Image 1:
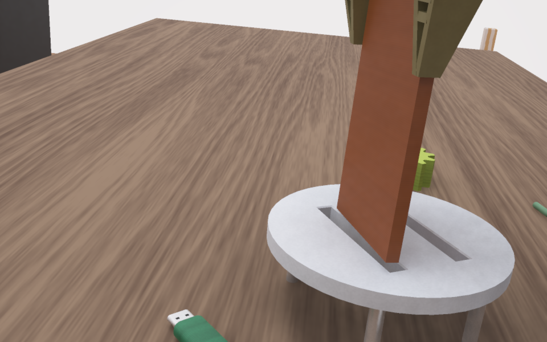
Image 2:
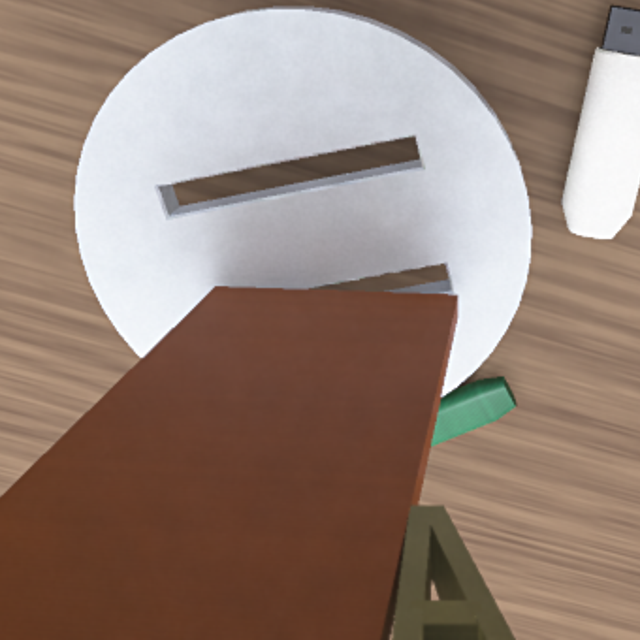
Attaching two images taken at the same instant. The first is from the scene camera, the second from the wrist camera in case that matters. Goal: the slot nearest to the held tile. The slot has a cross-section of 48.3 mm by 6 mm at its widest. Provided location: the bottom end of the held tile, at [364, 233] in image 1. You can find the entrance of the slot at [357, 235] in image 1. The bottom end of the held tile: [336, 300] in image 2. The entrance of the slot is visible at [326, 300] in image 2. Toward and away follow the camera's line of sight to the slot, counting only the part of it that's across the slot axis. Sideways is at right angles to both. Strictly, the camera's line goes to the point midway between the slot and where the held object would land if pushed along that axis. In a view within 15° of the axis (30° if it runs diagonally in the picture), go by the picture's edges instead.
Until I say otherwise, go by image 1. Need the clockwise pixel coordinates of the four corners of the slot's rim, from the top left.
[317, 207], [331, 205], [406, 269], [390, 271]
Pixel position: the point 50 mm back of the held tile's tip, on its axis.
[389, 86]
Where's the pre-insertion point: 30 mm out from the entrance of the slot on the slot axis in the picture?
[370, 153]
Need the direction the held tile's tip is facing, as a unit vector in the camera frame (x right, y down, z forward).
[-0.12, 0.96, 0.27]
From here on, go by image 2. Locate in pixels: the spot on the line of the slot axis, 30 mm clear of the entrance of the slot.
[289, 392]
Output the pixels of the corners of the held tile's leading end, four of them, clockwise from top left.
[215, 285], [458, 294], [458, 315], [218, 306]
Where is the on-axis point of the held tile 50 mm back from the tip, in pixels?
[234, 469]
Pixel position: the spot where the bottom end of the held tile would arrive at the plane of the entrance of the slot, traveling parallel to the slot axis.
[338, 295]
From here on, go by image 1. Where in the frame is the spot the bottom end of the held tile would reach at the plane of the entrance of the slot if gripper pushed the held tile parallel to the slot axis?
[363, 238]
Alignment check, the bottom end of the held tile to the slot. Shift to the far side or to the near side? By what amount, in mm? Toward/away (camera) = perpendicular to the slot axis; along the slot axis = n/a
Far side, 1.7 mm
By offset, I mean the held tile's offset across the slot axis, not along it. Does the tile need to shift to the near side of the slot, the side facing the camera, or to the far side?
far
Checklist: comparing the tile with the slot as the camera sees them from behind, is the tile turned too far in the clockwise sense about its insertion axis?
Yes
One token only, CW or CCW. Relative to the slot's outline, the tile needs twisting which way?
CCW
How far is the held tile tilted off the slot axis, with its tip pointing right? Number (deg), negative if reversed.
-1
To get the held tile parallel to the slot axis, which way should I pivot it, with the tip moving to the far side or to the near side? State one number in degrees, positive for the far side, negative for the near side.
5
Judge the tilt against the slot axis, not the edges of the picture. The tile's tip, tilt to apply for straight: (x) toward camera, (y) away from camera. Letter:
y
